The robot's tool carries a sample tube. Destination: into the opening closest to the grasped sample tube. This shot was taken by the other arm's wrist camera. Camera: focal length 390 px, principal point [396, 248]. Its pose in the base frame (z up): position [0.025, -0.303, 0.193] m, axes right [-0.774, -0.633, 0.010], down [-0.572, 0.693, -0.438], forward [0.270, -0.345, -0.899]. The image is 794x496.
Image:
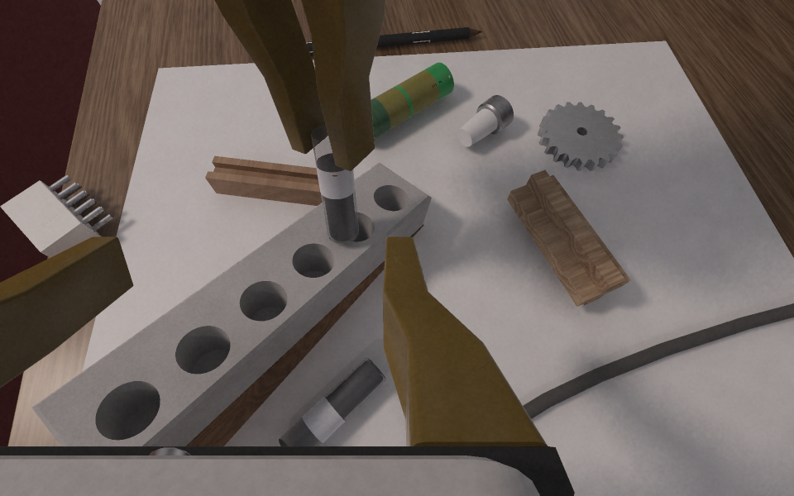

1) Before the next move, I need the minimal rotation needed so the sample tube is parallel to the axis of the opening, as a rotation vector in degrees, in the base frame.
[-2, -13, -3]

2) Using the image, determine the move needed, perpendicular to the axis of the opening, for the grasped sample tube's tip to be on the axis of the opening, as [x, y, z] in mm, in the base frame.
[0.2, -8.2, -2.0]

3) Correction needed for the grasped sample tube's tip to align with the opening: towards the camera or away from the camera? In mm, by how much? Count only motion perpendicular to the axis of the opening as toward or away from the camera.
6.8 mm away

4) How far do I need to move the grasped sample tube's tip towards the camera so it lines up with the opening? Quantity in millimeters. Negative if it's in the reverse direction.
-6.8

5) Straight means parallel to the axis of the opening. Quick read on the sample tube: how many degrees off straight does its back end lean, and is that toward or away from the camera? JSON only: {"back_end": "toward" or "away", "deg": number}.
{"back_end": "away", "deg": 10}

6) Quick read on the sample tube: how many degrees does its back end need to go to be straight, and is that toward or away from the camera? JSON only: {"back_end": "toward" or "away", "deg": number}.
{"back_end": "toward", "deg": 10}

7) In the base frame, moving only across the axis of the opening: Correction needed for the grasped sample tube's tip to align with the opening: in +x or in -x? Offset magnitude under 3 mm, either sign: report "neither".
neither

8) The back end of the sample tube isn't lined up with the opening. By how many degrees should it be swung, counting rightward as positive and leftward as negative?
+9°

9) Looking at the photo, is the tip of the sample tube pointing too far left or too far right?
It's pointing too far right.

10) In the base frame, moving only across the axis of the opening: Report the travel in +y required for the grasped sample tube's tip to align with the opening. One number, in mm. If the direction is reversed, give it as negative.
-8.2

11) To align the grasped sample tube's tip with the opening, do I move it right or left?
right

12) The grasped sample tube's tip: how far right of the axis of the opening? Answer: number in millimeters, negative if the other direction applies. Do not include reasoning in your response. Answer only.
-5.0

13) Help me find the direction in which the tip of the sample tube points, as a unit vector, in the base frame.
[-0.23, 0.26, -0.94]

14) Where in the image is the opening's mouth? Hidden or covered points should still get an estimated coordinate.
[355, 226]

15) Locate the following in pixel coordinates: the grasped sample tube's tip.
[343, 234]

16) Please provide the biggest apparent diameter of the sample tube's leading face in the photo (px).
28

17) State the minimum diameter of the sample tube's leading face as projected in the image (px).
18

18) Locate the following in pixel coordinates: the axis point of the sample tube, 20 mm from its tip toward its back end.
[338, 198]

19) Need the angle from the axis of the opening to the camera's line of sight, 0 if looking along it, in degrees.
40

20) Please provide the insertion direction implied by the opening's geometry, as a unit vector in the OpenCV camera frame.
[-0.16, 0.59, 0.79]

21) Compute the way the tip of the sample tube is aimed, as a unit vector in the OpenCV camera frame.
[0.00, 0.72, 0.69]

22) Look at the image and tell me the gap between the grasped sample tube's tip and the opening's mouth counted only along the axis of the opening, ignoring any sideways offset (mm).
1.6

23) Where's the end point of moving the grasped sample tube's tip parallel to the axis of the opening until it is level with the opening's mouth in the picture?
[343, 236]
